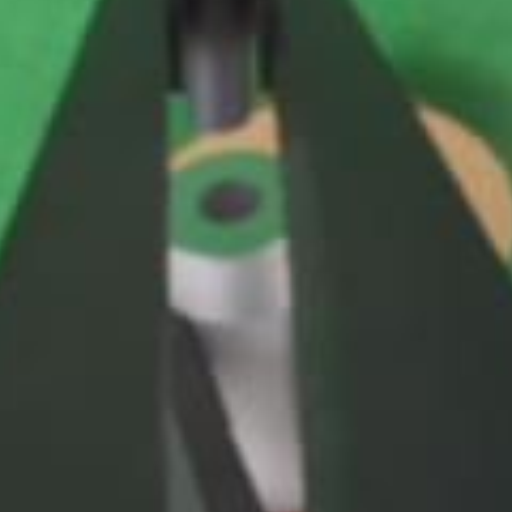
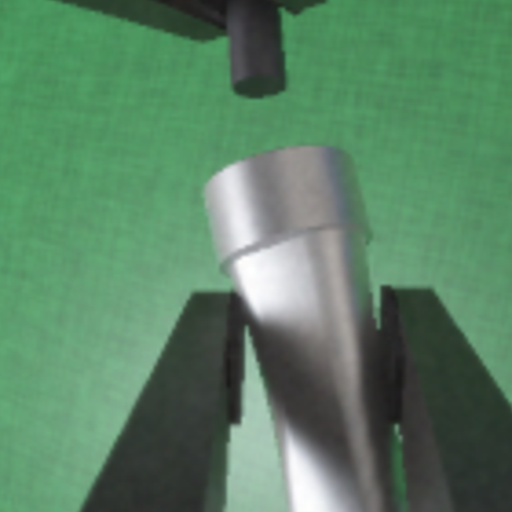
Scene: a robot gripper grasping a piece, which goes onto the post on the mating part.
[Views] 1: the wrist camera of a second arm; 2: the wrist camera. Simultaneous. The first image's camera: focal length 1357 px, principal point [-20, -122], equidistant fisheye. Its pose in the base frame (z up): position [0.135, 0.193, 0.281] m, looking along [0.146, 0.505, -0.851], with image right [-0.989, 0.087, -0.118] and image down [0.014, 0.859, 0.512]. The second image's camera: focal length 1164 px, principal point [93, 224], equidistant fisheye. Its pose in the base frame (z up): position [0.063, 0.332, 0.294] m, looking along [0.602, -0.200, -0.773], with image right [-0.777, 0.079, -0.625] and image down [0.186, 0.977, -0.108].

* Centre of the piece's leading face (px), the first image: [229, 200]
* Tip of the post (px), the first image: [218, 115]
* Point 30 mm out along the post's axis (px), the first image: [217, 322]
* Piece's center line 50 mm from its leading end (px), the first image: [271, 469]
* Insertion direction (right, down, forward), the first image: [-0.09, -0.91, -0.40]
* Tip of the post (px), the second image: [259, 87]
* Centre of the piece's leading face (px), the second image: [278, 176]
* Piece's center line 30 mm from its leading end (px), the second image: [331, 416]
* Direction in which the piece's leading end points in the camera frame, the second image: [-0.16, -0.93, 0.33]
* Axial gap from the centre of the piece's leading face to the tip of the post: 12.1 mm
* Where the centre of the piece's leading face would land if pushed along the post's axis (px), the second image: [270, 86]
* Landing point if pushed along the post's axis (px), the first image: [229, 111]

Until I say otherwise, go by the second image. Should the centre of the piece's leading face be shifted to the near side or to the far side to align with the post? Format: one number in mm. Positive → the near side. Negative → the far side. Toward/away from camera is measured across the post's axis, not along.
0.0

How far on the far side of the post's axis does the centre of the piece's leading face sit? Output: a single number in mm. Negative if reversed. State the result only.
0.0

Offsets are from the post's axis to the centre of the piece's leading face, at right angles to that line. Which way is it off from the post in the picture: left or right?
Right

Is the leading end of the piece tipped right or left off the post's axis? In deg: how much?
Left, 8°

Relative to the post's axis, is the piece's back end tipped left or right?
Right
